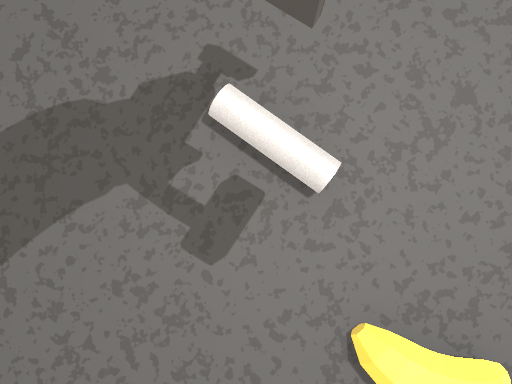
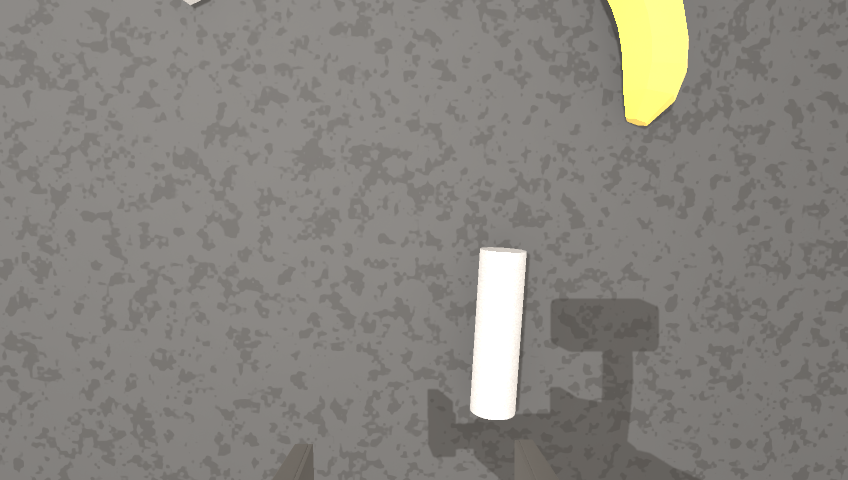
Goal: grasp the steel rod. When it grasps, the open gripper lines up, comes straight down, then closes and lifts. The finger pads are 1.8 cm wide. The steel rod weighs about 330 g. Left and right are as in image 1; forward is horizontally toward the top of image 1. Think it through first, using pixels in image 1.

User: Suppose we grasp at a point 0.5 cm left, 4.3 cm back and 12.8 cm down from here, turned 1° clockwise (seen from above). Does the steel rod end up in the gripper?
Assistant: Open fingertips: (268, 178) and (316, 103)
Their height above the table: 0.9 cm
Way in: clear.
The fingers overlap it by 1.6 cm from their tips.
Width at the pads: 2.4 cm
Once gripped, the pads press on it head-on.
Weight: about 330 g
Center of mass: (274, 138), 1.1 cm horizontally from the middle of where it's gripped
The pads can hold that.
Answer: Yes
